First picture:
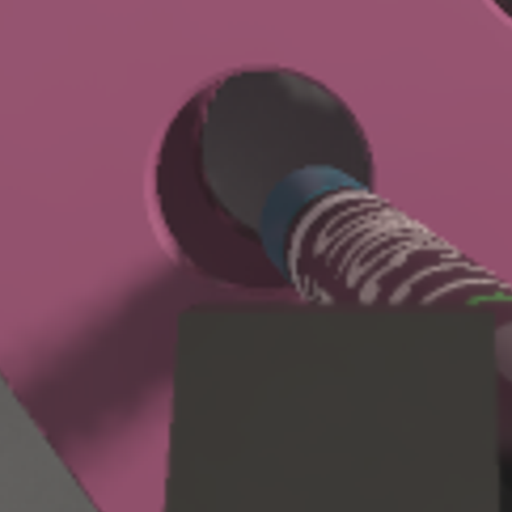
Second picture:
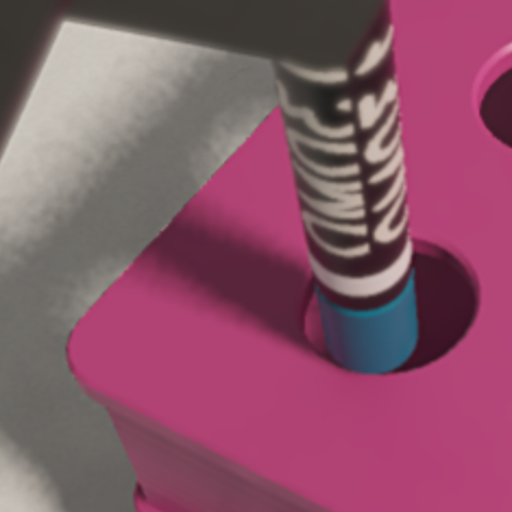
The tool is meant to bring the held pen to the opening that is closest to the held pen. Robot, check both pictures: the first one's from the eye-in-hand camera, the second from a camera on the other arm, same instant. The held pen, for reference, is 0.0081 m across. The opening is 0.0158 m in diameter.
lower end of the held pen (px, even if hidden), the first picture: [314, 222]
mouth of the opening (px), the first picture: [259, 182]
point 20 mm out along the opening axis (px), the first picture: [224, 221]
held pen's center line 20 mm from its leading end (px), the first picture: [360, 263]
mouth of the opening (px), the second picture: [387, 300]
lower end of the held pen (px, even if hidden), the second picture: [371, 336]
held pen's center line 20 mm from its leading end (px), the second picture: [357, 230]
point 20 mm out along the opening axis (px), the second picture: [355, 147]
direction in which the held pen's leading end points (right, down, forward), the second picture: [-0.09, 0.35, 0.93]
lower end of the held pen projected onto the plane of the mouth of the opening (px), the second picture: [373, 342]
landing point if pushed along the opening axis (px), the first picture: [315, 220]
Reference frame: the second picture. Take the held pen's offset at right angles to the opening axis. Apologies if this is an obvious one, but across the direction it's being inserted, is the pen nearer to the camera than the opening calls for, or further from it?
nearer
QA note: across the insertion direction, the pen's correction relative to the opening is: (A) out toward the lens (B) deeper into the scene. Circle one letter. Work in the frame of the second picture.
B
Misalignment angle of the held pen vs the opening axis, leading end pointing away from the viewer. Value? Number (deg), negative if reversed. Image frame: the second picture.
13
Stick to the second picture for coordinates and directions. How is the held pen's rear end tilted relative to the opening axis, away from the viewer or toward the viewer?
toward
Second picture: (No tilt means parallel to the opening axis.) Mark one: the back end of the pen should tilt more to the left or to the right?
left
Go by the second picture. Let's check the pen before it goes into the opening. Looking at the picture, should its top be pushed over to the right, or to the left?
Left
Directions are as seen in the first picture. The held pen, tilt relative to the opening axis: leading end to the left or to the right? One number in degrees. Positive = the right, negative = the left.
-13
